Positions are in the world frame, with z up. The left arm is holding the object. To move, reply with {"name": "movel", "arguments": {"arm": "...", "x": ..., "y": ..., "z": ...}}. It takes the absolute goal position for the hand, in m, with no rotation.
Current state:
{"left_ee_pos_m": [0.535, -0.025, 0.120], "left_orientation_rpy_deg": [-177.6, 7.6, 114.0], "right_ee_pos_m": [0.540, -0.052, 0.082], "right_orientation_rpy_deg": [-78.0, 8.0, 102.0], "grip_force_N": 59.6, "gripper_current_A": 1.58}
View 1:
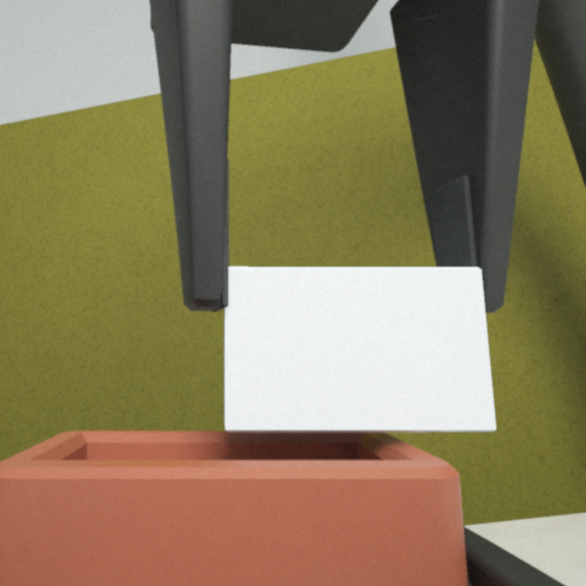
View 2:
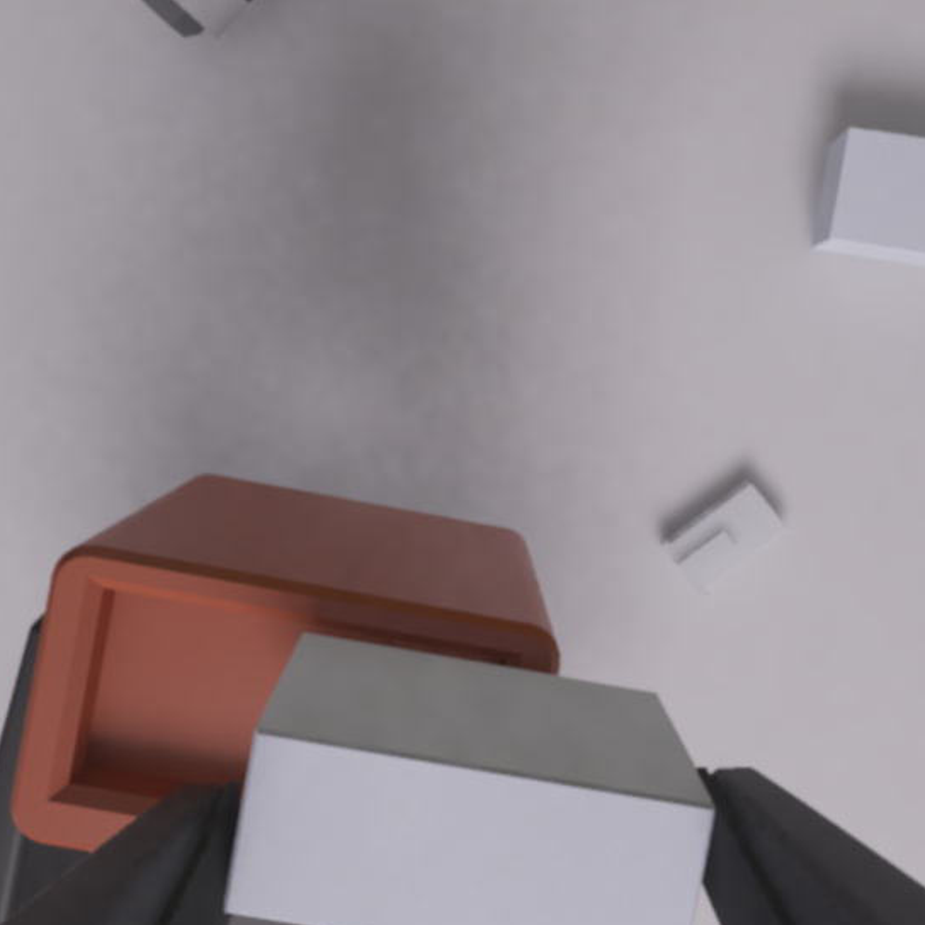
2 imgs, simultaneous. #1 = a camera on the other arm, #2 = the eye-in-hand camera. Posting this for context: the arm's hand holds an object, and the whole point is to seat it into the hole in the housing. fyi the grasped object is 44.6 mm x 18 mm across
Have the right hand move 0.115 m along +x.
{"name": "movel", "arguments": {"arm": "right", "x": 0.655, "y": -0.052, "z": 0.082}}
